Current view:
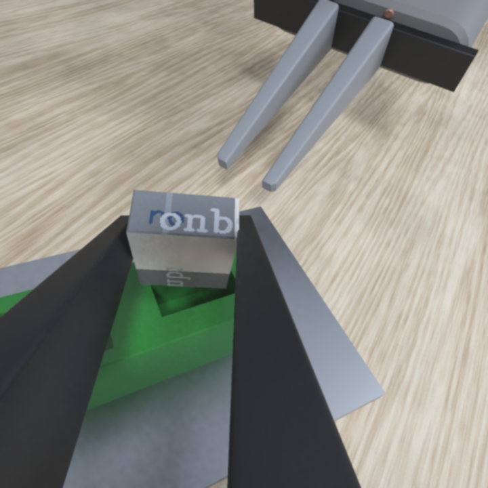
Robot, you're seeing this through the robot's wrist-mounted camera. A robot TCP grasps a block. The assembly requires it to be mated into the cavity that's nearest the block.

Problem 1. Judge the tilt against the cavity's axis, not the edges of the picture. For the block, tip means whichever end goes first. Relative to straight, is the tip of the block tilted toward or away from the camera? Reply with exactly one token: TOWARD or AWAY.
AWAY

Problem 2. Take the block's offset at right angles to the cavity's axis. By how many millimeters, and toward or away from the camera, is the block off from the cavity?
4 mm away from the camera.

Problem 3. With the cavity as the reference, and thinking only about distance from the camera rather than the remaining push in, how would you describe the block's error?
Further from the camera than the target

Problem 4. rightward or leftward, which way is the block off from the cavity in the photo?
leftward

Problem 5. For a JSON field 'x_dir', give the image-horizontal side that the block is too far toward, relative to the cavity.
left

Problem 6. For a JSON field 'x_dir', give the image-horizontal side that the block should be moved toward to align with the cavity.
right

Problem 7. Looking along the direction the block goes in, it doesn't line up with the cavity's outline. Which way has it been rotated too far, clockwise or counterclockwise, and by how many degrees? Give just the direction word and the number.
clockwise 23
